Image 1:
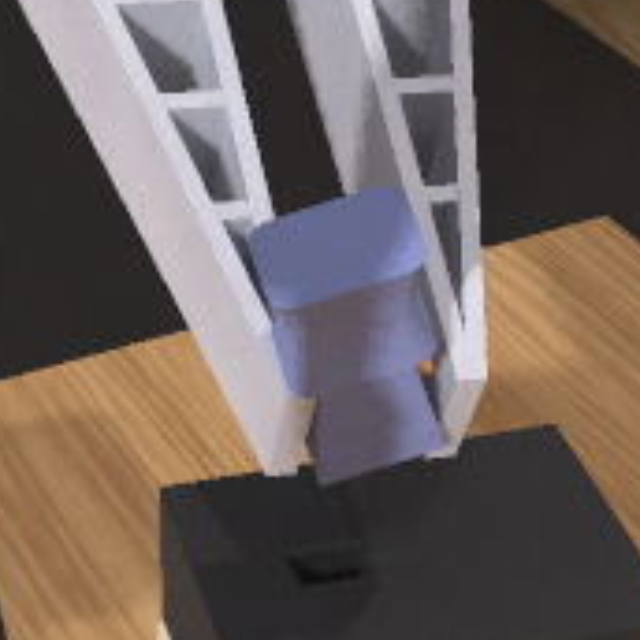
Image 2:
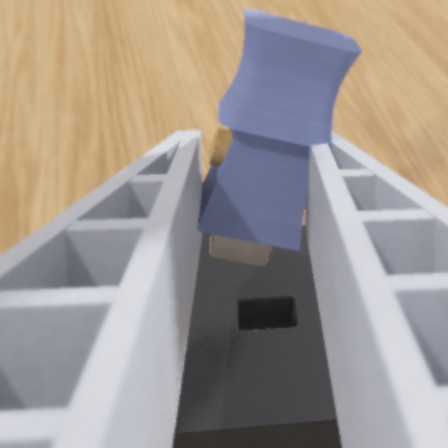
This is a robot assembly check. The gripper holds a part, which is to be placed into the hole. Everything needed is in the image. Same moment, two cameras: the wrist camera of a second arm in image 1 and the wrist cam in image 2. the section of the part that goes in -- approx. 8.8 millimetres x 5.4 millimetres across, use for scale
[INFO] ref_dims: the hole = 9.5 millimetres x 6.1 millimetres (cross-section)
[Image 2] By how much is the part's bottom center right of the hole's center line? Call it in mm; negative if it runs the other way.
-4.8
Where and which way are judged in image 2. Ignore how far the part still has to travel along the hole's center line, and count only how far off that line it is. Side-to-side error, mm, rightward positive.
-4.8 mm
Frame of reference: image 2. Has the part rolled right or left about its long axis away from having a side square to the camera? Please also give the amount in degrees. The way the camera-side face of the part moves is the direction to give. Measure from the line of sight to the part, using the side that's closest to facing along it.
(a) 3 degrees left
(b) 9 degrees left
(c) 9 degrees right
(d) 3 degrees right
c
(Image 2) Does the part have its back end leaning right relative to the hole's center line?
Yes
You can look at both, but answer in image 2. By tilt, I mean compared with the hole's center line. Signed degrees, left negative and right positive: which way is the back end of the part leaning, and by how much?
+14°
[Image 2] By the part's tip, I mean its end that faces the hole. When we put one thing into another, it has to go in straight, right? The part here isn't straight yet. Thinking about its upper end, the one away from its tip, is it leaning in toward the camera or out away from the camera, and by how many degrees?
Out away from the camera, 15 degrees.
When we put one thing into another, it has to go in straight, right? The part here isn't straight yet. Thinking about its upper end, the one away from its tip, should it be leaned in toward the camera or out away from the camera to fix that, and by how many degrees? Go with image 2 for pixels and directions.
In toward the camera, 15 degrees.
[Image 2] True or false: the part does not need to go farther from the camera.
False
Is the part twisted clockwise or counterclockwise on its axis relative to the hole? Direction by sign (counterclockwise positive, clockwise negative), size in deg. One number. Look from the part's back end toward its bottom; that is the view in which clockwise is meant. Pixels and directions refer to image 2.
-3
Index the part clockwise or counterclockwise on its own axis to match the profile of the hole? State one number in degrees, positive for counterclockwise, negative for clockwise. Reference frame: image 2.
3
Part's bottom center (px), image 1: (372, 452)
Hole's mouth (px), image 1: (330, 563)
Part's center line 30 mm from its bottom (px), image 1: (344, 287)
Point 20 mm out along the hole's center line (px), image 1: (339, 433)
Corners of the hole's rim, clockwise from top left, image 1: (286, 553), (358, 541), (373, 572), (300, 585)
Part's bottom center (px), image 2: (237, 253)
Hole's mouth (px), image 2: (266, 312)
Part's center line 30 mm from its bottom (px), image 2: (290, 71)
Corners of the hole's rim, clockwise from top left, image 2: (237, 300), (292, 297), (296, 325), (238, 329)
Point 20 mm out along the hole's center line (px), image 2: (269, 222)
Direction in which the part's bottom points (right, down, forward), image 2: [-0.28, 0.93, 0.23]
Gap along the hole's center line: 15.3 mm
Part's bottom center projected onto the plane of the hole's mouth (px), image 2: (236, 321)
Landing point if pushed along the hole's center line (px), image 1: (363, 549)
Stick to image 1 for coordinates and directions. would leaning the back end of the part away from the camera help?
yes
